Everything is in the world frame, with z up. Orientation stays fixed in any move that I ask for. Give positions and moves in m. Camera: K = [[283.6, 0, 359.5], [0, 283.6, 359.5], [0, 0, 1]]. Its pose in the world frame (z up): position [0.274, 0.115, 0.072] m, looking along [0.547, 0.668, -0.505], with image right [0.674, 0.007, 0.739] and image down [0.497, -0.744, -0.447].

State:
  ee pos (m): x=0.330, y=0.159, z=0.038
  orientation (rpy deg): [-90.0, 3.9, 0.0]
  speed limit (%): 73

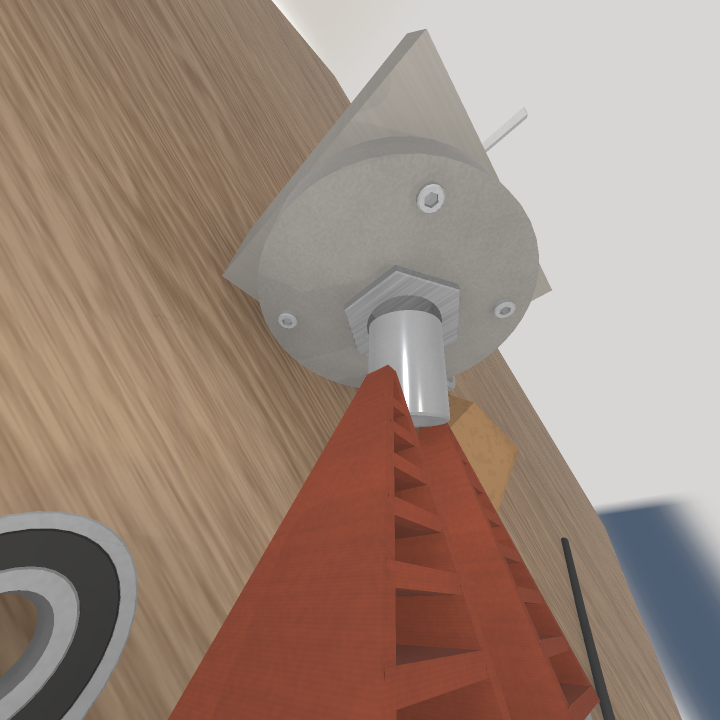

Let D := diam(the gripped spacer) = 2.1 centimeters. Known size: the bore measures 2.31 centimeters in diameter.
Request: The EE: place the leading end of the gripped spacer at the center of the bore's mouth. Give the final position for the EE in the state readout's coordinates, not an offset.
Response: x=0.332, y=0.163, z=0.037
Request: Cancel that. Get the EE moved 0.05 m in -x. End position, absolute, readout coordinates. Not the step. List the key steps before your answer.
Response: Now at x=0.330, y=0.159, z=0.038
Move by x=-0.050, y=0.000, z=0.000
x: 0.330 - 0.050 = 0.280
y: 0.159 + 0.000 = 0.159
z: 0.038 + 0.000 = 0.038
So: x=0.280, y=0.159, z=0.038
